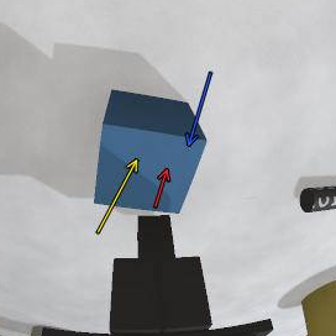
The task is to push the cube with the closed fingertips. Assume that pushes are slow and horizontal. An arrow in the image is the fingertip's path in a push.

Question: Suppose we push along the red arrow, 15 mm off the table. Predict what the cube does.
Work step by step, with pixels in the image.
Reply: The push goes from [155, 206] to [166, 169].
In the image, it goes mostly up.
The center of mass is at [144, 149].
The push's line passes right of the center of mass.
Pushing up, right of the center of mass, turns it counterclockwise.
Answer: It slides, and turns counterclockwise by about 20° (seen from above).
